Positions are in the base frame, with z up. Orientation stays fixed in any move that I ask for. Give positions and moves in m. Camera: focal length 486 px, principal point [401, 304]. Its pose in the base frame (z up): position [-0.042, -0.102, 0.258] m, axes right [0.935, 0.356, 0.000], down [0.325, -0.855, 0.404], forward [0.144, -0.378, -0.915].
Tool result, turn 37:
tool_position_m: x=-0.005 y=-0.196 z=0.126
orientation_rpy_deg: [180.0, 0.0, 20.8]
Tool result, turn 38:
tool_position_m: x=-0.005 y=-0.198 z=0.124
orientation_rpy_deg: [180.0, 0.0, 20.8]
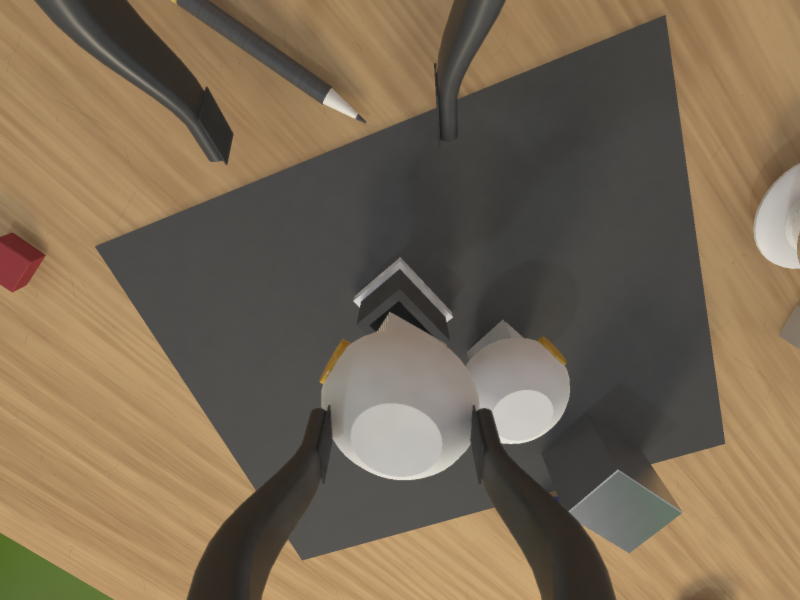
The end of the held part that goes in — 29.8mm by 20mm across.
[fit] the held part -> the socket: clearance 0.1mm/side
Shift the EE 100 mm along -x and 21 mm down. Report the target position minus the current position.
x=-0.100 y=0.000 z=-0.021
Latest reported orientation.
[180.0, 0.0, 20.8]
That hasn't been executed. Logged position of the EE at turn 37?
x=-0.005 y=-0.196 z=0.126
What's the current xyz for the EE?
x=-0.005 y=-0.198 z=0.124
